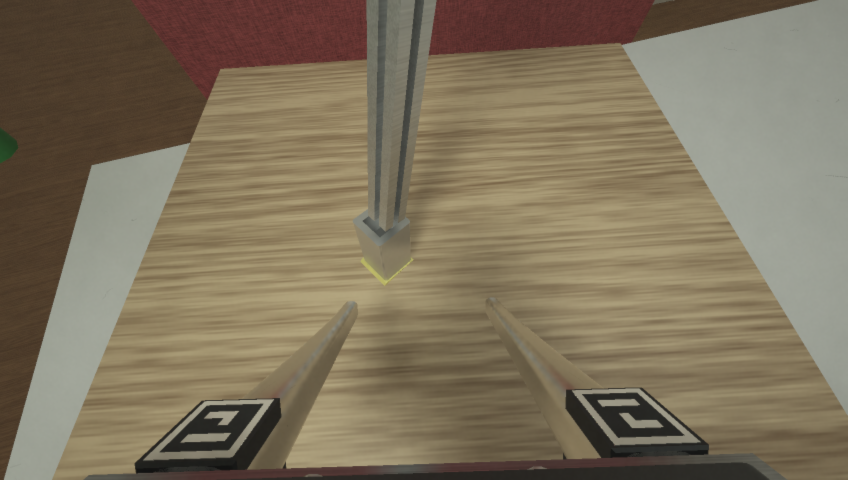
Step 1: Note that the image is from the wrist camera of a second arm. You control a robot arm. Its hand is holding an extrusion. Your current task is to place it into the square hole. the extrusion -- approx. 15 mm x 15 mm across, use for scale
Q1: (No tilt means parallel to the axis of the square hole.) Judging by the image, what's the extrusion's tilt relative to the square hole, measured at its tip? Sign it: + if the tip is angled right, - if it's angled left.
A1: -8°
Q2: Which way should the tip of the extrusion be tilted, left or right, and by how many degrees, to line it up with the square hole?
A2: Right, 8 degrees
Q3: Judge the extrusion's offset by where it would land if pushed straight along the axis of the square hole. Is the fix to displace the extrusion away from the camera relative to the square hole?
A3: Yes
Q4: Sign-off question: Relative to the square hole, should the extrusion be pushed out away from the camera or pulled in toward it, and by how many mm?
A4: Out away from the camera, 4.1 mm
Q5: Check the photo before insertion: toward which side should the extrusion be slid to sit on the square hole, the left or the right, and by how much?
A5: The left, 3.4 mm
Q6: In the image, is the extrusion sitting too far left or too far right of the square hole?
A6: Right
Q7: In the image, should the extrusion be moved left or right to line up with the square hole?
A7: Left
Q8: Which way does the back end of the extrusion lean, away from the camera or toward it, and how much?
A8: Away from the camera, 4 degrees.
